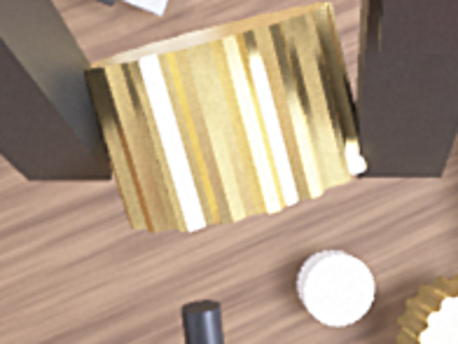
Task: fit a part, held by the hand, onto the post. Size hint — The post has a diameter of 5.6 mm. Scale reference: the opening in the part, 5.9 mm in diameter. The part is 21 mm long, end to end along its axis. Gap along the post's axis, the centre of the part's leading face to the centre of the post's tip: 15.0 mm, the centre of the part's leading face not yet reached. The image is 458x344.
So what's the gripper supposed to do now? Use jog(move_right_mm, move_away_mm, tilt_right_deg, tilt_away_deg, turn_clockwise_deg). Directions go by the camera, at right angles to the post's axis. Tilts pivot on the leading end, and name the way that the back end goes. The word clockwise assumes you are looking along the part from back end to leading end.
jog(-8.2, -3.7, 10, -1, 0)
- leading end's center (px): (248, 189)
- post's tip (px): (200, 306)
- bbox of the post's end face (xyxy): [180, 299, 220, 313]
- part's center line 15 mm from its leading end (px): (218, 83)
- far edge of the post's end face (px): (200, 300)
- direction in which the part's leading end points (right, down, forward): [0.24, 0.92, 0.31]
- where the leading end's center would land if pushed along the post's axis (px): (257, 292)
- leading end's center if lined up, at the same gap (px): (188, 201)
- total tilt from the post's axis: 9.6°
